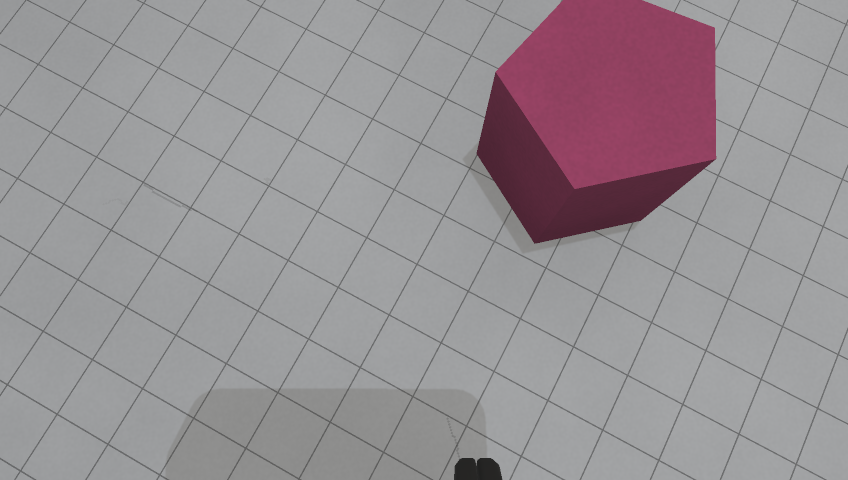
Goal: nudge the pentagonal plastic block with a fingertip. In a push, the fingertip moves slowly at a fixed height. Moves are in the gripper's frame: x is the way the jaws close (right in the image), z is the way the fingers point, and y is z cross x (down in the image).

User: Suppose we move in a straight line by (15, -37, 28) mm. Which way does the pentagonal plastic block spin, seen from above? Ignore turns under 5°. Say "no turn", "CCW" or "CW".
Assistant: no turn
